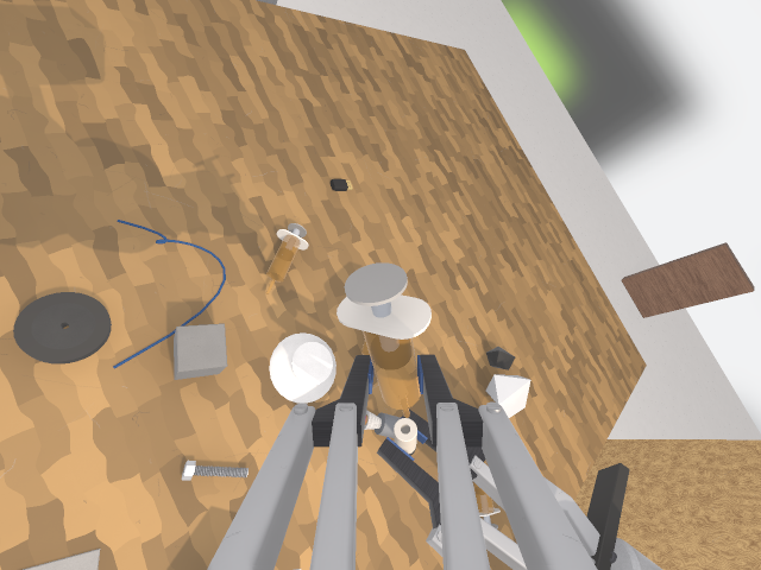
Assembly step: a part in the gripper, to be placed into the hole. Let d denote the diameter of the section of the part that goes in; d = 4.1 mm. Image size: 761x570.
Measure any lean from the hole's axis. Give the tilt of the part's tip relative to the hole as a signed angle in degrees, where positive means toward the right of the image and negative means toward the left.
+8°

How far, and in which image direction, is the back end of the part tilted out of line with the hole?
8° to the left

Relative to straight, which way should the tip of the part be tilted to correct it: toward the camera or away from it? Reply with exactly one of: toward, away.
away

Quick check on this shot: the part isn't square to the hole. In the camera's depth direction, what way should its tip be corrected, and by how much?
Away from the camera, 5°

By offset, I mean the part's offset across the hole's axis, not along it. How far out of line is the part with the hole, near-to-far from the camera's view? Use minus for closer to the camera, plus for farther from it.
+3.3 mm

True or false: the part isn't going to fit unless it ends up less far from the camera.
True

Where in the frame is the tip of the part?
(406,414)

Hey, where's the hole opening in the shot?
(405,429)

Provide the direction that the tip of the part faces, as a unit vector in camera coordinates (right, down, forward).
[0.17, 0.77, 0.62]

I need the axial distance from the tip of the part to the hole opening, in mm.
10.4 mm

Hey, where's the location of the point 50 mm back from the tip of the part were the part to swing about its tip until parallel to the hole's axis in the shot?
(407,363)

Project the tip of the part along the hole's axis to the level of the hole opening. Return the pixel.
(406,423)
